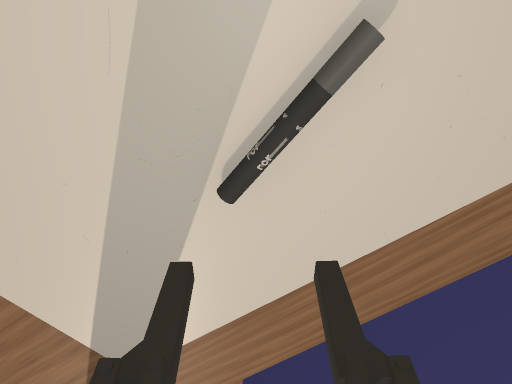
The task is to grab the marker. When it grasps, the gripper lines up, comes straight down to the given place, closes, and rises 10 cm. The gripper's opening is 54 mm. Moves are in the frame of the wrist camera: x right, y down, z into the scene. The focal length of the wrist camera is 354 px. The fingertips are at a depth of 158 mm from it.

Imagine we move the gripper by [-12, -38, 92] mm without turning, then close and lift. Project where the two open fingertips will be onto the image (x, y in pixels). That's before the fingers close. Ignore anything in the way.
[199, 187] and [275, 186]

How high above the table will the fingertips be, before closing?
9 mm

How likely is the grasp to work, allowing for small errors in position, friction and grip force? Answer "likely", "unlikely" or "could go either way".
could go either way

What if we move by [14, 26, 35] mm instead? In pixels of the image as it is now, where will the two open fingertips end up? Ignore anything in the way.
[230, 304] and [329, 303]

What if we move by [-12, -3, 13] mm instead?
[172, 258] and [284, 257]

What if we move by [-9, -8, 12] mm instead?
[178, 249] and [291, 249]

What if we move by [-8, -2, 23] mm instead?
[186, 257] and [292, 256]

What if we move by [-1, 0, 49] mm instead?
[206, 252] and [299, 251]

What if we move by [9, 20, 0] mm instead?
[214, 316] and [335, 315]

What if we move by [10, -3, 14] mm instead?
[219, 258] and [330, 257]
